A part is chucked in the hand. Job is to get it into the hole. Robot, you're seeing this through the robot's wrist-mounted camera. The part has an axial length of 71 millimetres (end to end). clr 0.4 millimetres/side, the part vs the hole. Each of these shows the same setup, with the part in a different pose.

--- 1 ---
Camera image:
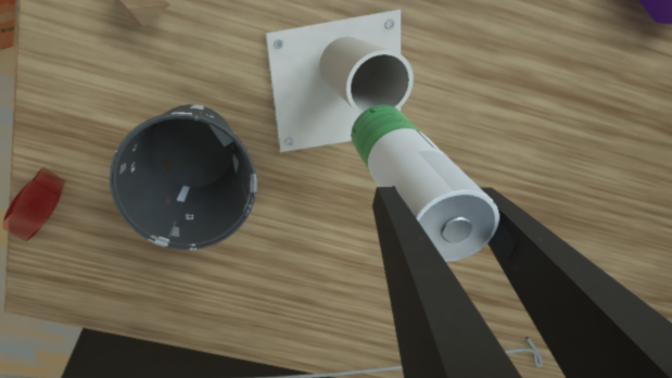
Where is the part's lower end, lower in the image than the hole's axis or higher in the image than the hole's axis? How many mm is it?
lower, 17 mm
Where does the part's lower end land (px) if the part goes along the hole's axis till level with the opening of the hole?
[375, 128]

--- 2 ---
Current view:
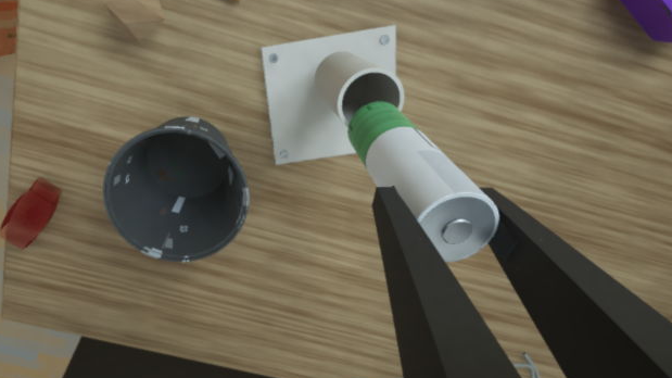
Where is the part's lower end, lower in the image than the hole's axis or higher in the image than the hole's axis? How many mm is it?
lower, 10 mm
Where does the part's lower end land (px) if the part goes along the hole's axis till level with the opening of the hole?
[373, 127]
